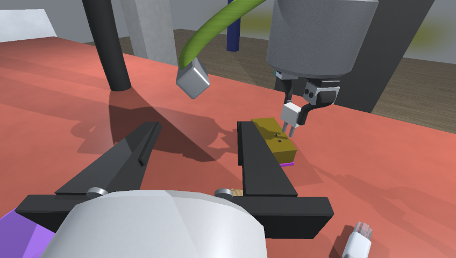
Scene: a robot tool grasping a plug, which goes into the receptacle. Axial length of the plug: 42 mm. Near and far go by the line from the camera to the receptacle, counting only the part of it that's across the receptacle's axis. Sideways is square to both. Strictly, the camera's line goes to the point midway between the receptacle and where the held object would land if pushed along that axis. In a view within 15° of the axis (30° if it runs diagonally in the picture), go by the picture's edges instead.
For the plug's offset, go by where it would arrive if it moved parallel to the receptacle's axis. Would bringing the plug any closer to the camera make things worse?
No
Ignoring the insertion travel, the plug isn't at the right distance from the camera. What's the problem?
It's too far from the camera.
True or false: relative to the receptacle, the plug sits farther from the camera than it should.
True
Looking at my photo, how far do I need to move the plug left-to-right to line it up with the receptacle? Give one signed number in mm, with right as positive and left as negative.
-10.2 mm
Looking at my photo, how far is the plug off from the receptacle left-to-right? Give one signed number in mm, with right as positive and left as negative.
+10.2 mm
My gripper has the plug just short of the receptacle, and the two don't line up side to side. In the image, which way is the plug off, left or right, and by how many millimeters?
Right, 10.2 mm
